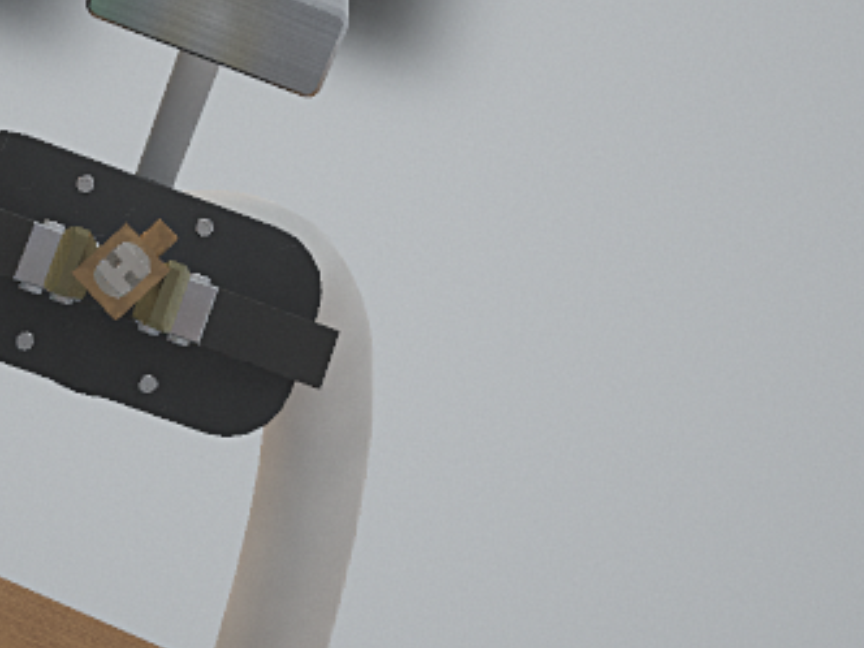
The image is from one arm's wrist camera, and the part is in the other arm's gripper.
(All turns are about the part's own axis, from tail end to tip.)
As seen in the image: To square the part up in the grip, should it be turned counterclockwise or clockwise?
Counterclockwise

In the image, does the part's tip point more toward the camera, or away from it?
Toward

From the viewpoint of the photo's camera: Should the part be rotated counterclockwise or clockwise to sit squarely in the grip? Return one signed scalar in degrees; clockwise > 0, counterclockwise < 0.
-27
